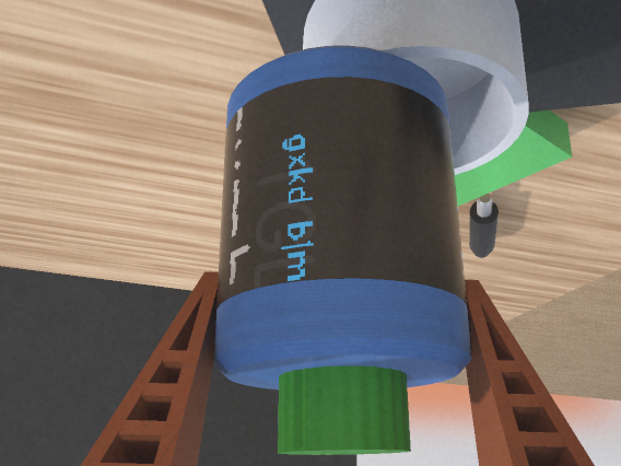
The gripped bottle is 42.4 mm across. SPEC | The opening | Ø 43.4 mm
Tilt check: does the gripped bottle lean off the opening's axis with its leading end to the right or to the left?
left
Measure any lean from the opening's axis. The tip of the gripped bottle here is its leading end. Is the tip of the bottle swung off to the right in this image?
No.
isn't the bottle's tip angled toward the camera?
yes
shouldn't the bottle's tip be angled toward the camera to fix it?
no
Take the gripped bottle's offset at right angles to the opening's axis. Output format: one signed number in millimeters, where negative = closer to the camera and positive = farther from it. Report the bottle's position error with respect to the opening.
-13.1
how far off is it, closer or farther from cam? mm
closer, 13.1 mm
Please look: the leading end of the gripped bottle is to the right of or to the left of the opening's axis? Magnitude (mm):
left, 15.2 mm
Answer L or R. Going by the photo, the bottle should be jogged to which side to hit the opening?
R
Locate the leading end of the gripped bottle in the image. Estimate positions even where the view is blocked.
(337, 111)
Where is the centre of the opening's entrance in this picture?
(410, 125)
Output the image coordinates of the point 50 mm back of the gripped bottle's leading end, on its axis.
(342, 367)
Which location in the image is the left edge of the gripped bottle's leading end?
(240, 116)
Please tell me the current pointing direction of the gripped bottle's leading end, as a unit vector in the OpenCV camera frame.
[-0.01, -0.94, 0.34]
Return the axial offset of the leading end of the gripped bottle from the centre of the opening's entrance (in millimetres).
5.6 mm
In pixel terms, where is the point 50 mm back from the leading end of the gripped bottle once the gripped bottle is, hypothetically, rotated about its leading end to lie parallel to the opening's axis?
(328, 364)
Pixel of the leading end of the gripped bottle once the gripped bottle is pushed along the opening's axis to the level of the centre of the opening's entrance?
(337, 87)
